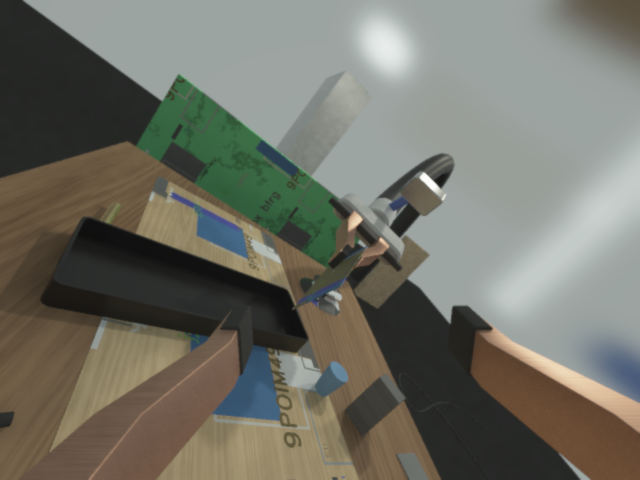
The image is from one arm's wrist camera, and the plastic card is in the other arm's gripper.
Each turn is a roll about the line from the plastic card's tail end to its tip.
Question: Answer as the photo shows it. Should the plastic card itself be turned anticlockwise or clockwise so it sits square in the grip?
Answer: anticlockwise
